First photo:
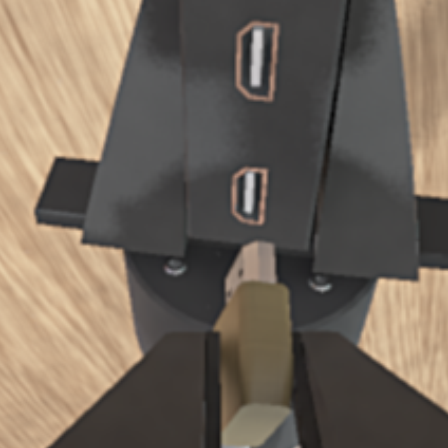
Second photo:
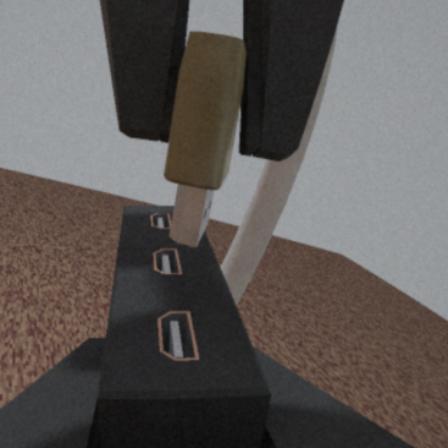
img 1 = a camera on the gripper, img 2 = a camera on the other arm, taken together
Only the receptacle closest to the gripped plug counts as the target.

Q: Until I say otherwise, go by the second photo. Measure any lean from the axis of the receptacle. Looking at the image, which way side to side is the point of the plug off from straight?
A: Left

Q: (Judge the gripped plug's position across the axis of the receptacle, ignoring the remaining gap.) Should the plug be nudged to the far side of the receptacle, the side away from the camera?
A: No

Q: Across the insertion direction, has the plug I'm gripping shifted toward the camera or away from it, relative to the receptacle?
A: It has shifted away from the camera.

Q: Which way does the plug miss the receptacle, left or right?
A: right
